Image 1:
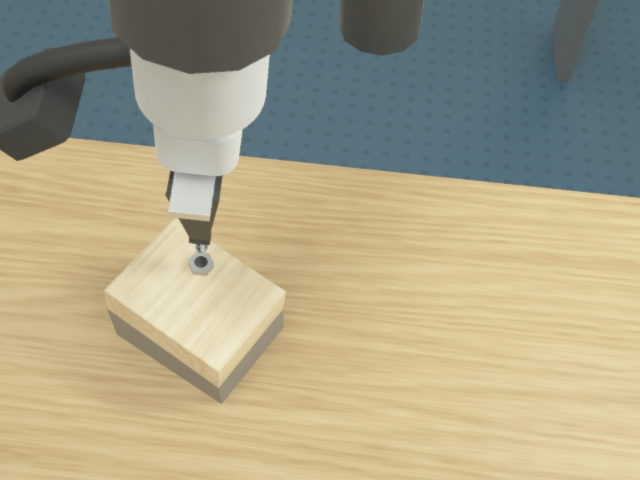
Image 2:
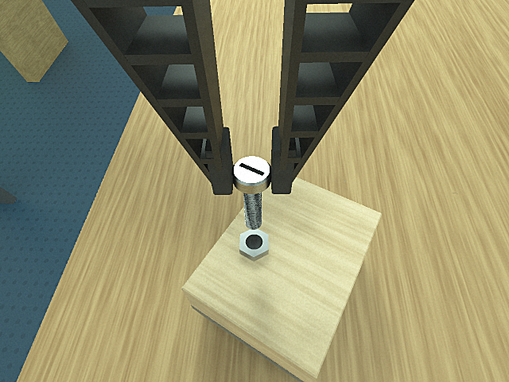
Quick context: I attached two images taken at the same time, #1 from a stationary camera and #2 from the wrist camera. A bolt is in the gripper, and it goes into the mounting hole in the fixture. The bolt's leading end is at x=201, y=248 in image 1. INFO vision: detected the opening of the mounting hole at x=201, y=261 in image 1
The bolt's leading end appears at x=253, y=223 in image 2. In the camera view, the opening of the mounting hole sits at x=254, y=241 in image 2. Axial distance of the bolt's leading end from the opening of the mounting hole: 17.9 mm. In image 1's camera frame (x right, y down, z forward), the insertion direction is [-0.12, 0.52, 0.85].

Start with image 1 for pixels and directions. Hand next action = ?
It's lined up and straight, so slide it straight in.
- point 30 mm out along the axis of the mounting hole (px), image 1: x=200, y=238
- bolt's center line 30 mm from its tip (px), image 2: x=252, y=183
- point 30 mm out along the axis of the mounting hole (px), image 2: x=252, y=209
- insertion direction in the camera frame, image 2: [0.01, 0.63, 0.78]
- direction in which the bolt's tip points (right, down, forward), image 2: [0.01, 0.63, 0.78]
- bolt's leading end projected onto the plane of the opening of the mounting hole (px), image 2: x=254, y=241
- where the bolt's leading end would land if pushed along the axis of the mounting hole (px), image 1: x=201, y=261
